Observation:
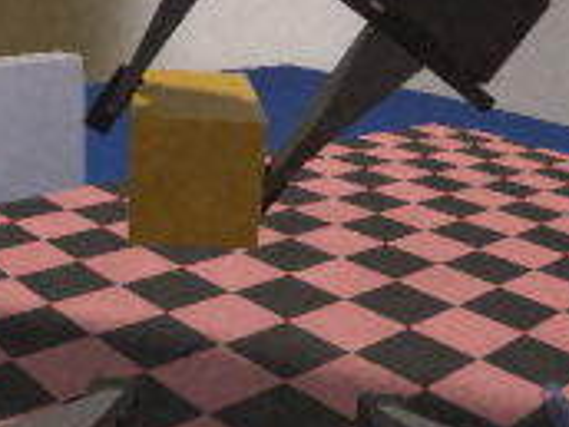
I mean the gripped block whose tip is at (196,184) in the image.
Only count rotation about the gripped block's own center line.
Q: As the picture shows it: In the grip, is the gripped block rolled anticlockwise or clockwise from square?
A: anticlockwise

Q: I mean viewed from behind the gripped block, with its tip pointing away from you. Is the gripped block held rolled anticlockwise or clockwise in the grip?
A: clockwise
